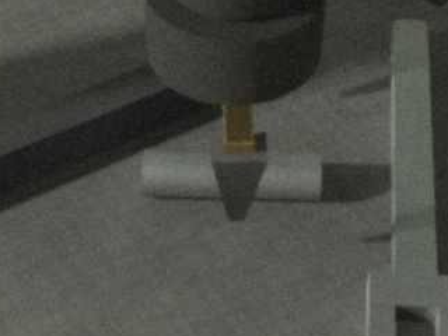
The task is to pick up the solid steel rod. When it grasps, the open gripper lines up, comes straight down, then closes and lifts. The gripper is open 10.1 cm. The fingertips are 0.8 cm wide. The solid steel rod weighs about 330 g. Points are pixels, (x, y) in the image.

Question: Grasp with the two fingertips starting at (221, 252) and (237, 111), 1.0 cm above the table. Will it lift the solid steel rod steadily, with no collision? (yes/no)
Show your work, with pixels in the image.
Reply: Way in: clear.
The fingers overlap it by 1.5 cm from their tips.
Width at the pads: 2.4 cm
Once gripped, the pads press on it head-on.
Weight: about 330 g
Center of mass: (231, 174), 0.1 cm horizontally from the middle of where it's gripped
The pads can hold that.
Answer: yes
